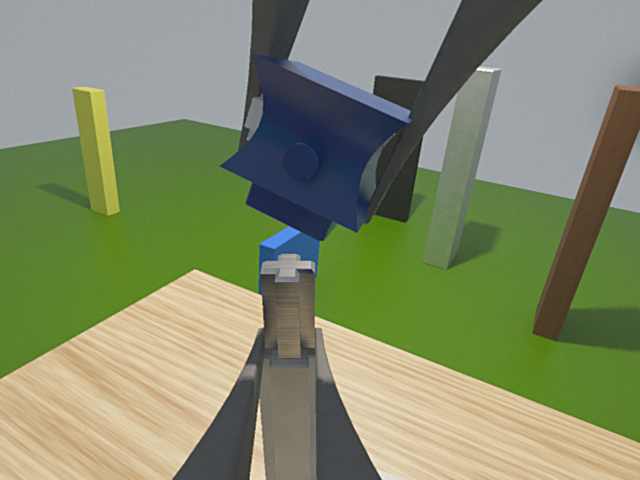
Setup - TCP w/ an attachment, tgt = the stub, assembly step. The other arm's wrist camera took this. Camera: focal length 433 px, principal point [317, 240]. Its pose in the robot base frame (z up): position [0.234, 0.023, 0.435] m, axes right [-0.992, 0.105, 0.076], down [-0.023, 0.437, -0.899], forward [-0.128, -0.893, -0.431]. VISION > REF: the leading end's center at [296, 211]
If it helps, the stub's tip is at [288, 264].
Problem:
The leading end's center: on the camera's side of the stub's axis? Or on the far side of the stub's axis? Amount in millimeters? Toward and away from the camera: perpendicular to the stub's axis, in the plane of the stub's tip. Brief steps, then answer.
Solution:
Leading end at [296, 211], stub at [288, 264]
Gap along the axis ≈ 18.4 mm
Pushed straight on, it lands at [297, 270]
Its miss has a component of 5.9 px towards the camera
Scale that way ≈ 1.64 px/mm
Offset = 5.9 / 1.64 = 3.6 mm
Final answer: Camera's side, 3.6 mm
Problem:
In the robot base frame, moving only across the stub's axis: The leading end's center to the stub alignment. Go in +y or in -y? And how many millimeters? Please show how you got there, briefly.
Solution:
Move right ≈ -2.8 mm, along [-1.00, 0.04, 0.08]
Move away from the camera ≈ 3.6 mm, along [-0.04, -1.00, -0.01]
y: -2.8 × 0.04 + 3.6 × -1.0 = -3.7 mm
Final answer: -y, 3.7 mm
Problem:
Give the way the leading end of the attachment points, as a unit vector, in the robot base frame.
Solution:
[0.28, -0.03, -0.96]
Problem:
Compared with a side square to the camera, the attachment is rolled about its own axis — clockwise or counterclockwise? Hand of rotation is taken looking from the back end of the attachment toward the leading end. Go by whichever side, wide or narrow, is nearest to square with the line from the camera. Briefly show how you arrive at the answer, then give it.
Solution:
Across its leading end, its midline runs from [260, 194] to [333, 229]
Square to the camera, that would run from [257, 196] to [334, 226]
So it's rolled about 12° clockwise
Final answer: Clockwise
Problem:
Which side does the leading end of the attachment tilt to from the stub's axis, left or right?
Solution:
Left
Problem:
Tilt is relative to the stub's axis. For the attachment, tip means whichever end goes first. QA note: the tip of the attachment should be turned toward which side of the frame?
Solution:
Right
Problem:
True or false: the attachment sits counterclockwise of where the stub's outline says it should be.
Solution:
False.
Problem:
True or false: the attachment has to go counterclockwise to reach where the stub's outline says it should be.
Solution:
True.
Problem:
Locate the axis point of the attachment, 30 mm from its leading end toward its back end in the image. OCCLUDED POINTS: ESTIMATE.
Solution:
[337, 106]
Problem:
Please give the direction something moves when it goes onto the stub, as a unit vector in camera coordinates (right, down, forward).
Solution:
[0.00, 0.90, 0.43]
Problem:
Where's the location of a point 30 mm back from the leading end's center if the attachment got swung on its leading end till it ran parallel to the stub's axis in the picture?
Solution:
[293, 97]
